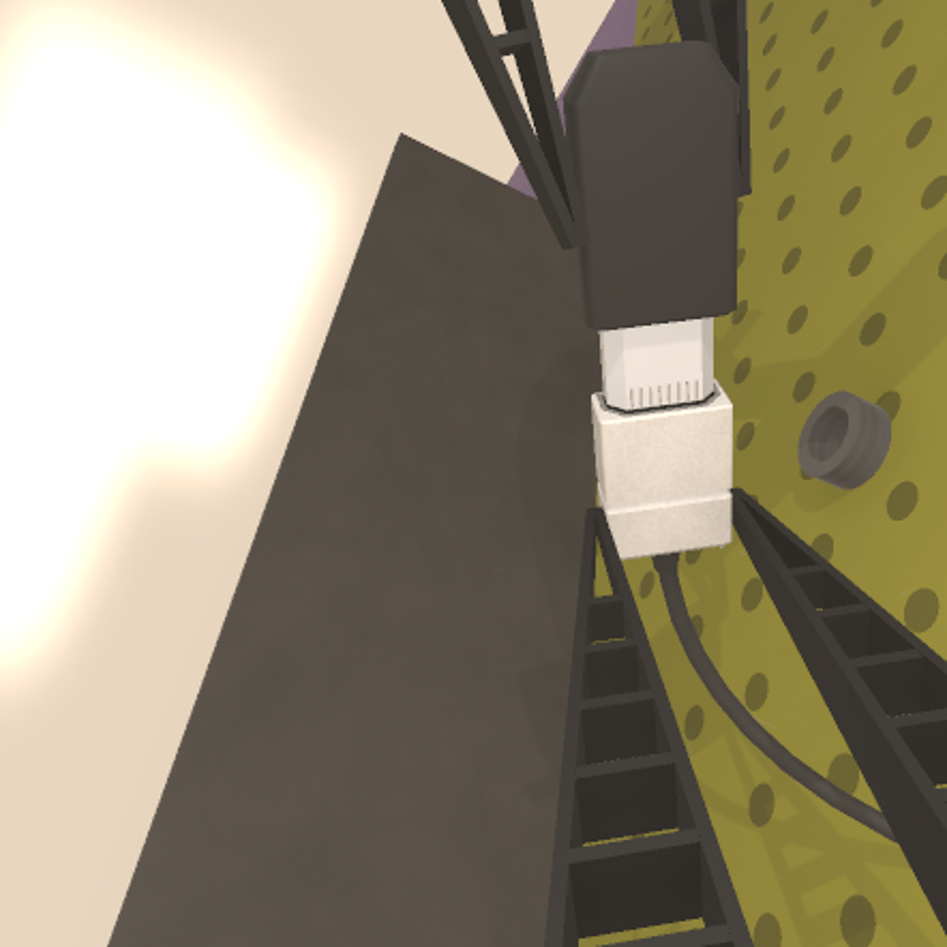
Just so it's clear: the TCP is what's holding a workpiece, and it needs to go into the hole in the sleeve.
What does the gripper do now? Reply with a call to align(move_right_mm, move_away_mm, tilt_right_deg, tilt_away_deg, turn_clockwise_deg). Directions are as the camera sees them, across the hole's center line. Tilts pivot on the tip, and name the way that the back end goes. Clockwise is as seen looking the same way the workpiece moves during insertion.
align(0.0, 0.0, 0, -1, 0)
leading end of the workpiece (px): (660, 397)
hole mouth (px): (660, 398)
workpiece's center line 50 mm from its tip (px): (648, 89)
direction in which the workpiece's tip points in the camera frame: [0.09, 0.88, 0.47]
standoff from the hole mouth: 0.0004 m
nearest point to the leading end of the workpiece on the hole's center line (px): (660, 396)
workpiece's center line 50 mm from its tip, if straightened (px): (650, 90)
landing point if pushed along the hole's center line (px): (660, 399)
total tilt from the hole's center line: 0.8°
